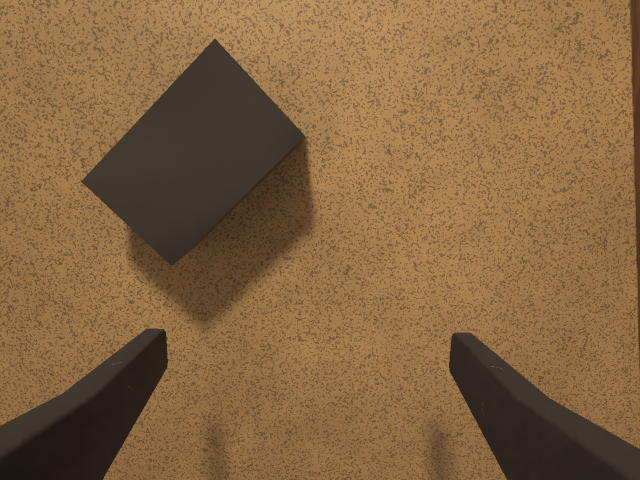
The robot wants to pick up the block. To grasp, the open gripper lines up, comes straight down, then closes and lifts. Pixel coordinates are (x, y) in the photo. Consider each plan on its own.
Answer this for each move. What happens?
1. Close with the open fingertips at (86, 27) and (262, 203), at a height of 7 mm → It's held firmly, and lifts cleanly.
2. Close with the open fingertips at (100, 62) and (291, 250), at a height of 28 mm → It's held firmly, and lifts cleanly.
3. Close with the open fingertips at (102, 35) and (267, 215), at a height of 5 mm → It's held firmly, and lifts cleanly.
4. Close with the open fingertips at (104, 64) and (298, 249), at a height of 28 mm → It's held firmly, and lifts cleanly.
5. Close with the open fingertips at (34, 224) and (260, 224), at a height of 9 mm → It slips out as the fingers close.
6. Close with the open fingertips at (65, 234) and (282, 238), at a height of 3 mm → It slips out as the fingers close.
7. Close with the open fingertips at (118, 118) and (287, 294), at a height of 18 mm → It's held firmly, and lifts cleanly.
